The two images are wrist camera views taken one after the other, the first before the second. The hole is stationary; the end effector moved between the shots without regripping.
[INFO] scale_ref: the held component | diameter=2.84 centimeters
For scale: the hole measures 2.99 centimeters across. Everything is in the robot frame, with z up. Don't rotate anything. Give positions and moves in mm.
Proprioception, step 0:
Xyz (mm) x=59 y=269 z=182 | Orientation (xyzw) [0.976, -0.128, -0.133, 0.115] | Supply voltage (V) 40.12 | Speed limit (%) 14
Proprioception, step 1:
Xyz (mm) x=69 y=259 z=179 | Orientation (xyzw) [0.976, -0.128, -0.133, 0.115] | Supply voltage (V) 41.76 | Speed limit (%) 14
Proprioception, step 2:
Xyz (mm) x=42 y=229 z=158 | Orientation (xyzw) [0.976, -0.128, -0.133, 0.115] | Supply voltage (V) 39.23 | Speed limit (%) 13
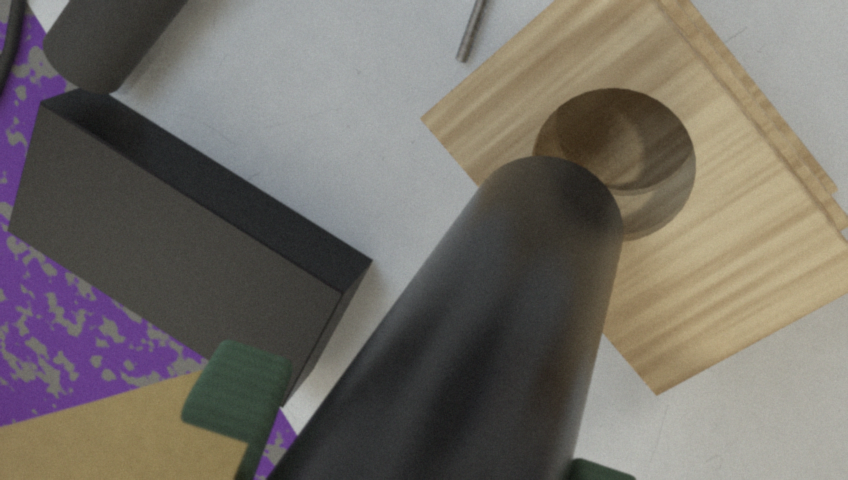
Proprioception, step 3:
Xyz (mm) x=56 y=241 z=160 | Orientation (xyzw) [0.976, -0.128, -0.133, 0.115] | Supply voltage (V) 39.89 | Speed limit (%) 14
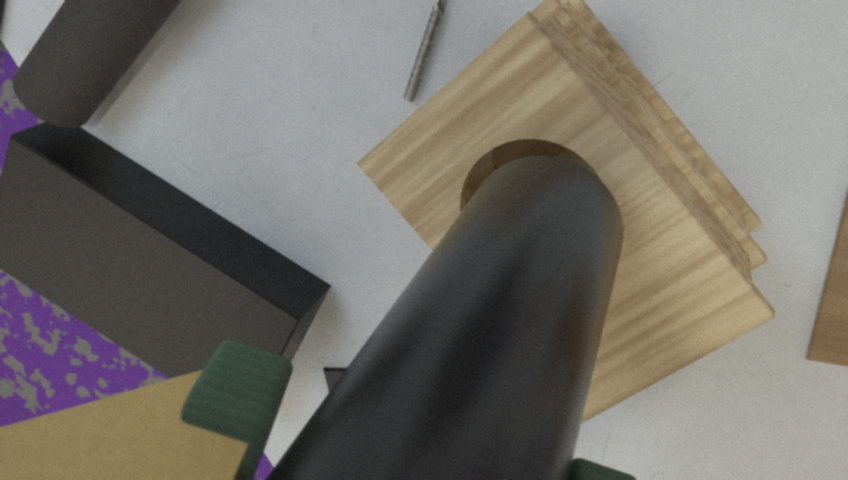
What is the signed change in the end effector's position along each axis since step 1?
x=-13 y=-18 z=-19
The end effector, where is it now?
x=56 y=241 z=160
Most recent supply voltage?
39.89 V
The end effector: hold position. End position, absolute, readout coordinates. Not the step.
x=56 y=241 z=160
